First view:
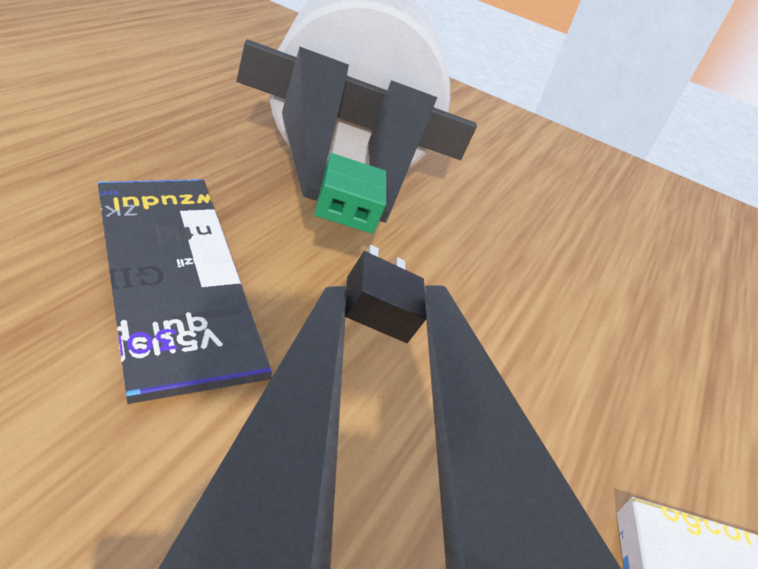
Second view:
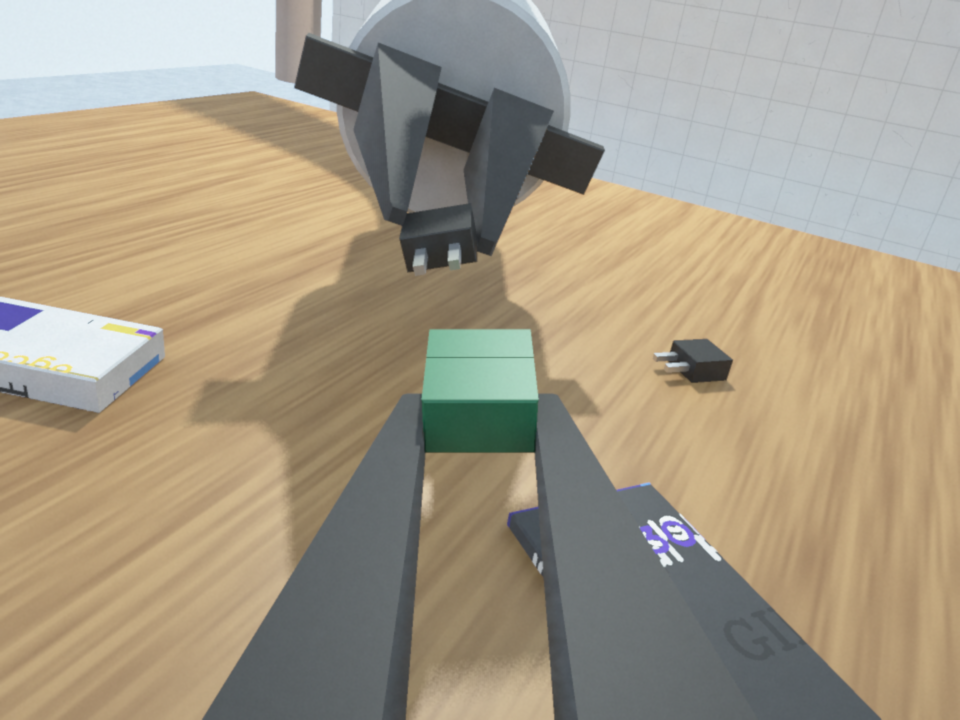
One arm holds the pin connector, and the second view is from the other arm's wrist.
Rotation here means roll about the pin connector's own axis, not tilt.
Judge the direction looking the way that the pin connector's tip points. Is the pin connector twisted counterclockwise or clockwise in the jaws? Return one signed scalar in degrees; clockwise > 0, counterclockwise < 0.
29.9

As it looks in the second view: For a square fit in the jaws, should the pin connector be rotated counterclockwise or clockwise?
Clockwise

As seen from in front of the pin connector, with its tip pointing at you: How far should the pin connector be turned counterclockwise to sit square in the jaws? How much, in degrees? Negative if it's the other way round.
-29.9
